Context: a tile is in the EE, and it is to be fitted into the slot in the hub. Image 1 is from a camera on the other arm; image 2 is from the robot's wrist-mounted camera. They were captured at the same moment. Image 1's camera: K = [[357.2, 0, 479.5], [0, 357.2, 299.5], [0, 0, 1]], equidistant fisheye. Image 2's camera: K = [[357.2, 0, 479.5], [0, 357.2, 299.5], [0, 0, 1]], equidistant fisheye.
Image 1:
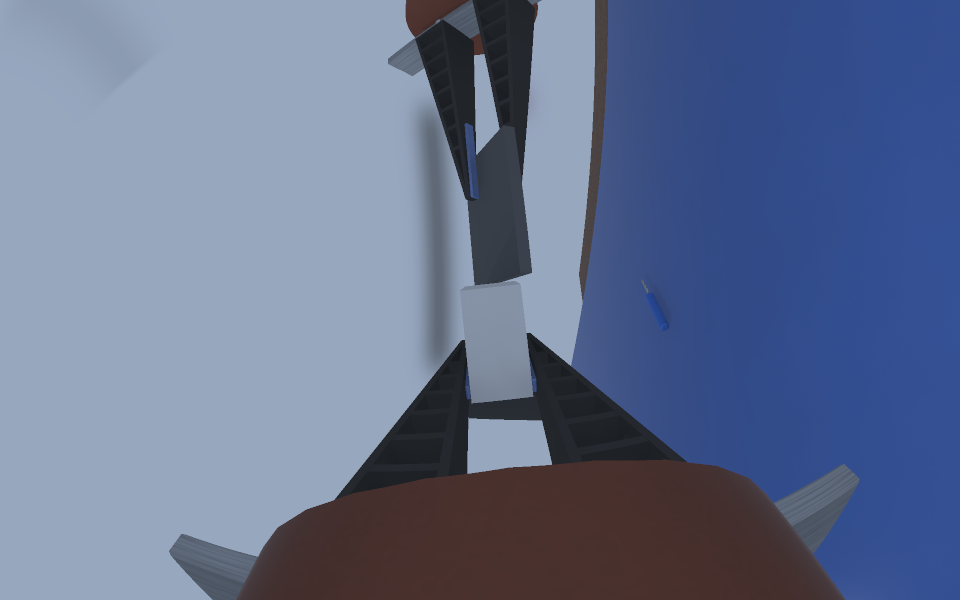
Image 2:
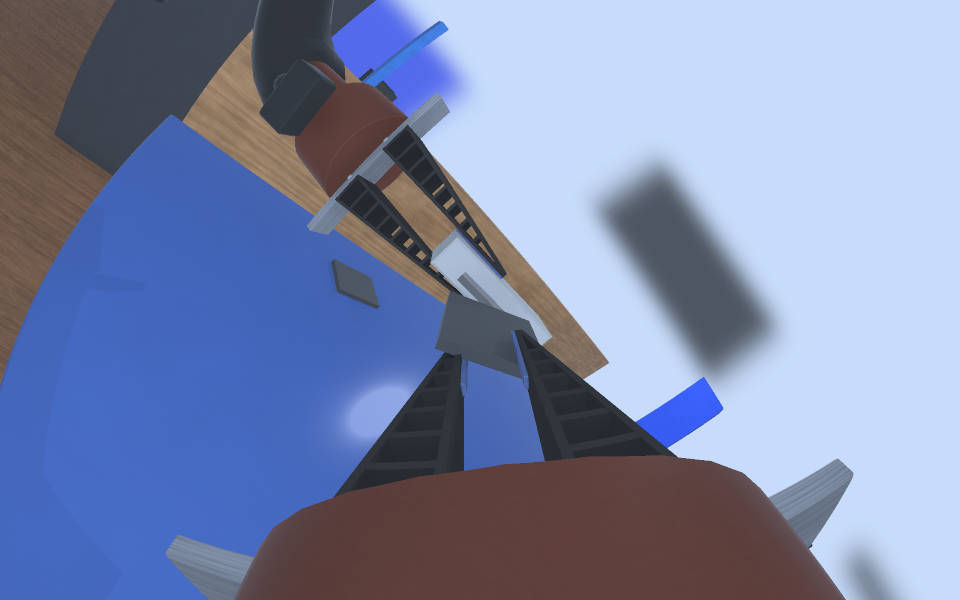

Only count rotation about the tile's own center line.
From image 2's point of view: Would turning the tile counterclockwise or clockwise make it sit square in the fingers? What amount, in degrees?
counterclockwise, 29°
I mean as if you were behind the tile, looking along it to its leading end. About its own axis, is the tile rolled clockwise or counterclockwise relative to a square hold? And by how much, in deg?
clockwise, 29°
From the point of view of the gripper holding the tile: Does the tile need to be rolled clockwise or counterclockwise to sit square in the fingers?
counterclockwise
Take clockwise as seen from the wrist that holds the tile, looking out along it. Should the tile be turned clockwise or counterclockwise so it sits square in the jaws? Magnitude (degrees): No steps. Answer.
counterclockwise, 29°
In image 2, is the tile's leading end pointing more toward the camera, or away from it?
away
